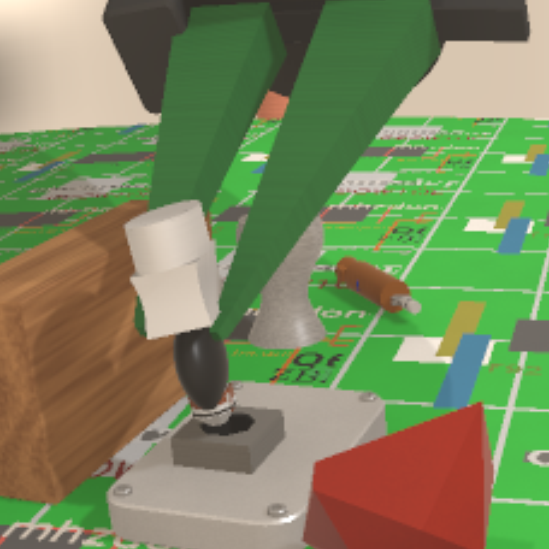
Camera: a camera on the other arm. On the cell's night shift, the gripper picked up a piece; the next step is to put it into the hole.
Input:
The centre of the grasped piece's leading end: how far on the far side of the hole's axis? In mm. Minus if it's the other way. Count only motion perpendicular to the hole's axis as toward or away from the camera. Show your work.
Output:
Tip at (218, 422), hole at (227, 423)
Gap along the axis ≈ 3.0 mm
Pushed straight in, it lands at (219, 433)
Its miss has a component of 8.5 px to the near side
Scale that way ≈ 1.65 px/mm
Offset = 8.5 / 1.65 = 5.2 mm
=> -5.2

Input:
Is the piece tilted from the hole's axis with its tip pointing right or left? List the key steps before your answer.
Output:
Tip at (218, 422)
50 mm back along its center line: (166, 226)
If it were straight, that would be at (198, 225)
The difference has a component of 32.5 px left
At about 4.31 px/mm, that's 32.5 / 4.31 = 7.5 mm
Its upper end leans asin(7.5 / 50) = 9° that way, so its tip points right
=> right

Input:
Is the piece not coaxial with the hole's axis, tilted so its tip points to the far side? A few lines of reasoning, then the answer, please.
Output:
If it were straight, the piece would be seen about 66° from end-on
It's seen about 73° from end-on
Its upper end leans 73 - 66 = 7° to the far side, so its tip points to the near side
=> no

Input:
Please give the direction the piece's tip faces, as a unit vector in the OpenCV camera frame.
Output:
[0.21, 0.89, 0.41]
